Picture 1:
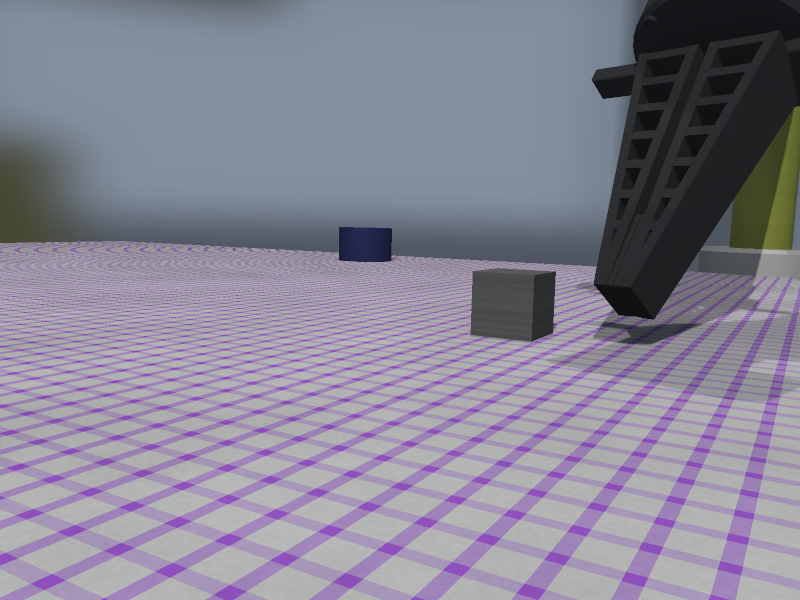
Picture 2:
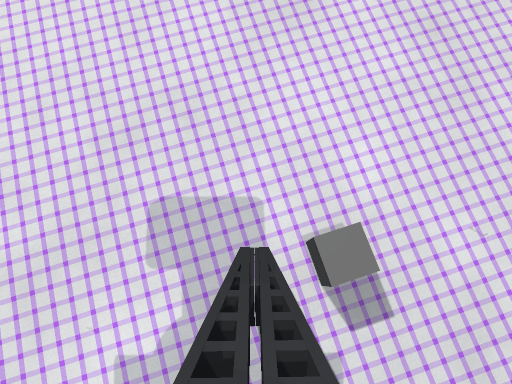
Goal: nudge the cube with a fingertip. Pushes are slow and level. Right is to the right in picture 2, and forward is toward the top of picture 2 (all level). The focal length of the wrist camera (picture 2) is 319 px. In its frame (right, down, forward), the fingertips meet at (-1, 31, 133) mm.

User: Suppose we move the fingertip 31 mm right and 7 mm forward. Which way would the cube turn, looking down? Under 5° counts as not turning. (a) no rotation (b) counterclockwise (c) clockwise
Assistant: c
